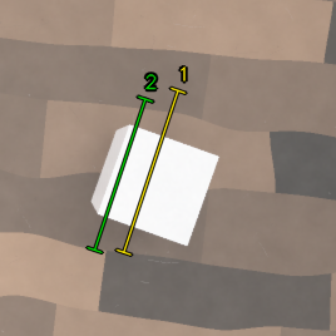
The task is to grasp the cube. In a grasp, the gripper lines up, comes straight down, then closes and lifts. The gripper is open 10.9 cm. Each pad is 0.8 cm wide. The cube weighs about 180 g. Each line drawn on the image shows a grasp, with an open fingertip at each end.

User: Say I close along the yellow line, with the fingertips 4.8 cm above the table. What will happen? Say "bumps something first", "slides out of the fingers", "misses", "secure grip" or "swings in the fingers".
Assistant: secure grip
